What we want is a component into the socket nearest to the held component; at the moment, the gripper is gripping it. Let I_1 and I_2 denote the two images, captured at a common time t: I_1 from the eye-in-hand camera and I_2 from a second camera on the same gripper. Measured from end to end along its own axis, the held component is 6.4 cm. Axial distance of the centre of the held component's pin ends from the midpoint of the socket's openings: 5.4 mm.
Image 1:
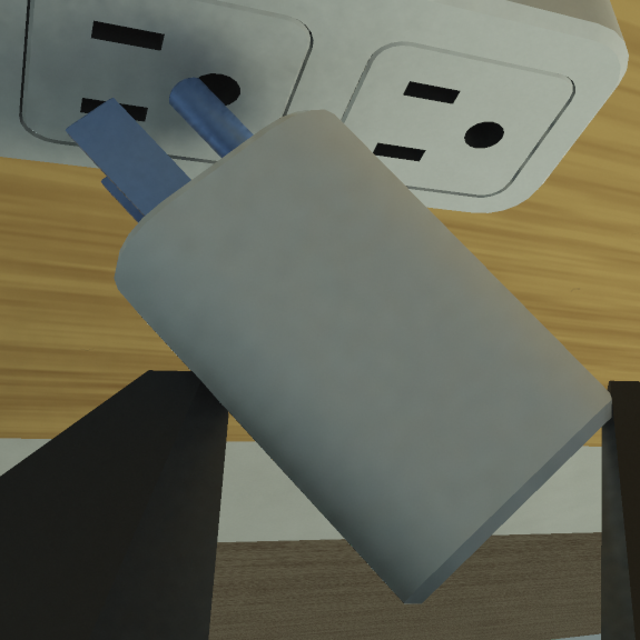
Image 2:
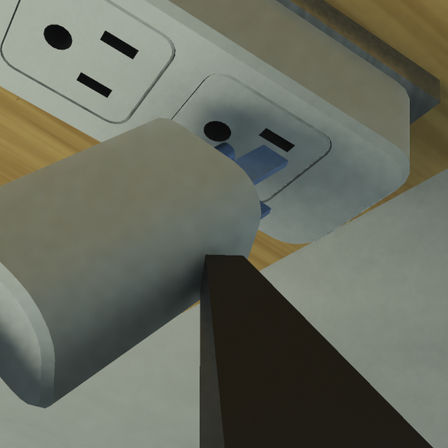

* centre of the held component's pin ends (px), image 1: (142, 117)
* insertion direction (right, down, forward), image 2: [0.24, -0.77, 0.59]
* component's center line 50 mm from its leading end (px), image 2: (59, 272)
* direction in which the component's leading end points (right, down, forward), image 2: [0.71, -0.40, 0.58]
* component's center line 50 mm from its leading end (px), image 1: (428, 417)

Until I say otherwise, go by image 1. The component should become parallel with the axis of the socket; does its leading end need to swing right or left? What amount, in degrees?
right, 35°
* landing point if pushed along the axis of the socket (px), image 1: (141, 83)

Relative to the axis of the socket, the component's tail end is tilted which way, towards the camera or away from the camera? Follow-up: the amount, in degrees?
away, 3°
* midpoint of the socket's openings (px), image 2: (239, 144)
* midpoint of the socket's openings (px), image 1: (166, 82)
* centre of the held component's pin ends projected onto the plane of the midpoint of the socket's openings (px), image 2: (252, 148)
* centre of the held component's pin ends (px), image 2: (249, 166)
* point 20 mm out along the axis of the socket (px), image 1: (174, 214)

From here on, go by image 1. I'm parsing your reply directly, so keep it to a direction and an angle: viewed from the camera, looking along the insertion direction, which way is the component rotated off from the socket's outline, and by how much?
counterclockwise 26°

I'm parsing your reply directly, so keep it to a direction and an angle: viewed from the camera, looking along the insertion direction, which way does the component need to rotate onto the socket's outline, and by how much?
clockwise 26°
